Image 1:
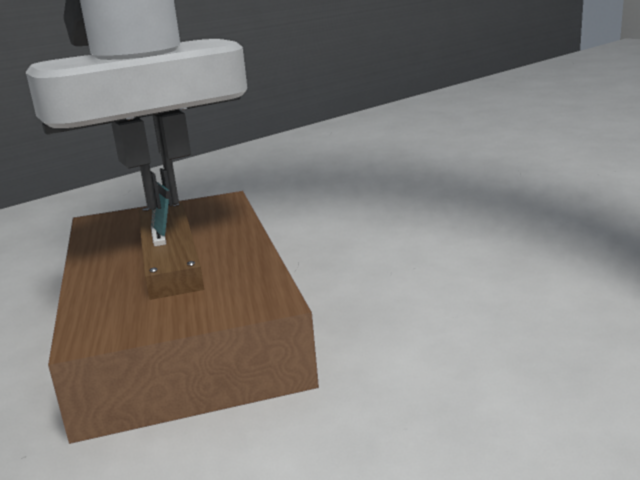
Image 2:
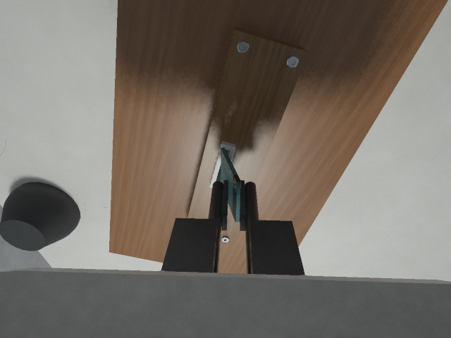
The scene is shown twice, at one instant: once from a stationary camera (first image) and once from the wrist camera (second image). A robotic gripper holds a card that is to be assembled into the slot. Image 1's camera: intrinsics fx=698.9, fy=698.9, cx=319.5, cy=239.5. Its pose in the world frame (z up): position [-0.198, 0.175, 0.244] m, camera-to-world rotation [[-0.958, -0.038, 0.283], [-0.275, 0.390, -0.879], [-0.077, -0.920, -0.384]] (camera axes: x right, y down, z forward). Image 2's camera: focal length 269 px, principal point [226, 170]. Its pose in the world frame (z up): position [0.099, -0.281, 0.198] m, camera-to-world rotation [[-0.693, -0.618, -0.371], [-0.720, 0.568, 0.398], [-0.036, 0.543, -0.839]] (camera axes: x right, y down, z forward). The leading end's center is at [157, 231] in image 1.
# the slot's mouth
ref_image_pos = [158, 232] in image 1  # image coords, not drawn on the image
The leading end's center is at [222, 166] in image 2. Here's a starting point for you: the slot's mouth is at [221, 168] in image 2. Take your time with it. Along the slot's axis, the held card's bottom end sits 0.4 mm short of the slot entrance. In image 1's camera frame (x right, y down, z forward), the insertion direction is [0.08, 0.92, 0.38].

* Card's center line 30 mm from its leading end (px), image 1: [162, 189]
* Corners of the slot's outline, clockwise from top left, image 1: [155, 226], [158, 226], [161, 238], [156, 239]
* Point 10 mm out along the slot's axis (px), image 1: [155, 219]
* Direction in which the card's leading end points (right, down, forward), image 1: [-0.16, 0.95, 0.26]
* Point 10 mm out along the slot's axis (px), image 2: [221, 178]
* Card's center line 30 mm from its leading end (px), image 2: [237, 200]
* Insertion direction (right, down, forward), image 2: [0.04, -0.54, 0.84]
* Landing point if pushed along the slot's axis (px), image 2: [222, 166]
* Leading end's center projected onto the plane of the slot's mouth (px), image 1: [157, 231]
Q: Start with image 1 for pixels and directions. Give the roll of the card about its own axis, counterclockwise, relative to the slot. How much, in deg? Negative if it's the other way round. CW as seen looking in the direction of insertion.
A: +14.8
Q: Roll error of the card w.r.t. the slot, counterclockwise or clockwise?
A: Counterclockwise
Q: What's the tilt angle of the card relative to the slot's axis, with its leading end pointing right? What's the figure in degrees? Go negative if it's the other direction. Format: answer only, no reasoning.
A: -15.0
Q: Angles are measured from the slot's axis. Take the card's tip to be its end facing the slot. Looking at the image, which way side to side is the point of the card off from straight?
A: Left
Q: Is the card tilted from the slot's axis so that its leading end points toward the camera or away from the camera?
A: Toward
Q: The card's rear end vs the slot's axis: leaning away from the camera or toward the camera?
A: Away
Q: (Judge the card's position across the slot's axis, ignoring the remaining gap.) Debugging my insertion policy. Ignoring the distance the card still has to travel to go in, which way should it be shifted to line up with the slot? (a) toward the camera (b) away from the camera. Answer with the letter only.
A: a
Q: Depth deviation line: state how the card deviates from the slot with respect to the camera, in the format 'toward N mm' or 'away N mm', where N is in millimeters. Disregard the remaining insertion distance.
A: away 1.6 mm
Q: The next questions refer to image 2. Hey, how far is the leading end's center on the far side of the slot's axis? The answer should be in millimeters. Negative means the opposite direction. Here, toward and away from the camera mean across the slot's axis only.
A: -1.6
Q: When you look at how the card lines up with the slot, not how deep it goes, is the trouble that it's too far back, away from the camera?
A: No
